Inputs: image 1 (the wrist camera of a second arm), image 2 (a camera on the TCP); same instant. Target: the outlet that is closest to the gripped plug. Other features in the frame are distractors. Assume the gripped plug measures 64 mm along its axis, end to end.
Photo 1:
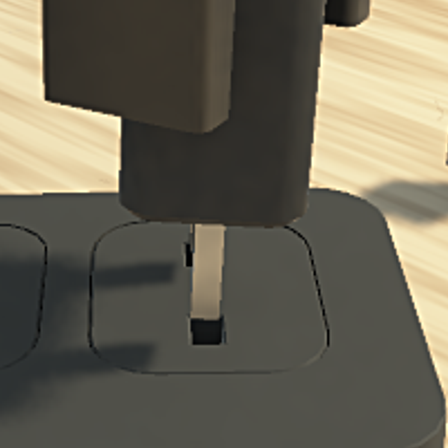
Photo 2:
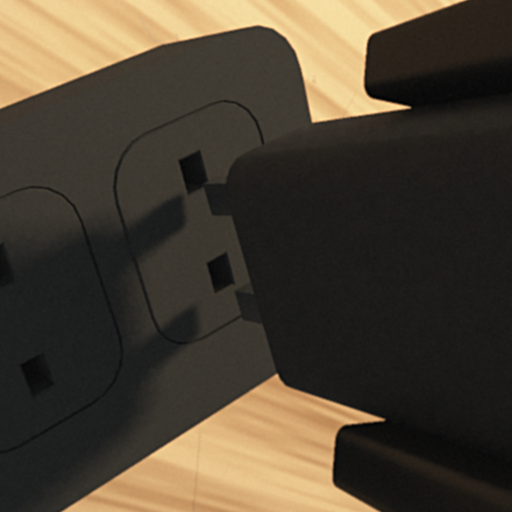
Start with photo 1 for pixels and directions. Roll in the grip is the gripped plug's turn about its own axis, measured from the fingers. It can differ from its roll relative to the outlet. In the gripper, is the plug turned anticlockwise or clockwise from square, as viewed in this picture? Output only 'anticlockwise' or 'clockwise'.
anticlockwise
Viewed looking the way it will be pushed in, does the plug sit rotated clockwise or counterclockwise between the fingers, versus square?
counterclockwise
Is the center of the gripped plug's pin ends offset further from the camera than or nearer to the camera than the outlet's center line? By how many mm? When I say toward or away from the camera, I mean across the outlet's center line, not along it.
nearer, 4.3 mm
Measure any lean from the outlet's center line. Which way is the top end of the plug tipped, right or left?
It's tipped right.
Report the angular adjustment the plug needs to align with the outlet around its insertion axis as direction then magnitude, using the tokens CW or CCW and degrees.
CCW 2
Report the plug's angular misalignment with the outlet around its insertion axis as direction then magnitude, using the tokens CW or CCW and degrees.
CW 2
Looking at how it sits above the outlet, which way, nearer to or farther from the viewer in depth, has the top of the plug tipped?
Away from the viewer
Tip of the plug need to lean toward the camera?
No
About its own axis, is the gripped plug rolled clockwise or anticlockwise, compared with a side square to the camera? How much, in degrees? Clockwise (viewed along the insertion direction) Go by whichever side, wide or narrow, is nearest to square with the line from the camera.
anticlockwise, 2°
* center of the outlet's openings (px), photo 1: [203, 289]
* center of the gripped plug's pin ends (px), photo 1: [203, 277]
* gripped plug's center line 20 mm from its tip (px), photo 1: [210, 156]
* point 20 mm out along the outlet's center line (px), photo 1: [201, 177]
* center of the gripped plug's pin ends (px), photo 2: [229, 249]
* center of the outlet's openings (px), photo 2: [207, 225]
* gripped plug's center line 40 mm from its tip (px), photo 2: [431, 267]
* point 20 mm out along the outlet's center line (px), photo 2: [282, 241]
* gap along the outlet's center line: 5.0 mm
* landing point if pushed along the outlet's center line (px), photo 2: [212, 245]
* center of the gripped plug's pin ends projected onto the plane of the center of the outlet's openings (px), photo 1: [203, 304]
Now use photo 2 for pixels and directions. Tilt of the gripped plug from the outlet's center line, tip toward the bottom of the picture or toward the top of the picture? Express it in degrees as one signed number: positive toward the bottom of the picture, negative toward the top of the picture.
7
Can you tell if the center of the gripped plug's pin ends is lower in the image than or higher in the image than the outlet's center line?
lower
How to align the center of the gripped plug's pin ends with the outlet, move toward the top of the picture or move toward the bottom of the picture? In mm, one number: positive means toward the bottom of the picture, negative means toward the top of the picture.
-3.6
